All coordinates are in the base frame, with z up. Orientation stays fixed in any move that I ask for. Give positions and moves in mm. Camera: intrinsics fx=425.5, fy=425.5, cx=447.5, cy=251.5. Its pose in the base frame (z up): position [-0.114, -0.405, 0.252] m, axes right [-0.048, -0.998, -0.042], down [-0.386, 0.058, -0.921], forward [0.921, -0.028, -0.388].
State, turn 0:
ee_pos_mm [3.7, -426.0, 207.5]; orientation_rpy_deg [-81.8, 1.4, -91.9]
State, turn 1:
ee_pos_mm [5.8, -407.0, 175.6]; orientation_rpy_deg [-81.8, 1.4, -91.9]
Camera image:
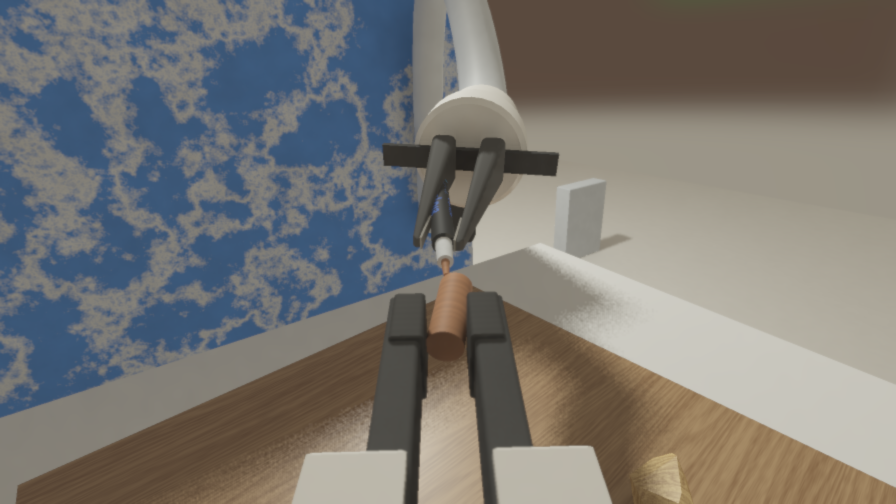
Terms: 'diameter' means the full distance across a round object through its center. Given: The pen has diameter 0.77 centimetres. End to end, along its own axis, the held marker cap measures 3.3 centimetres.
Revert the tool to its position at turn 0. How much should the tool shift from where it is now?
[-2.1, -19.0, 31.9]
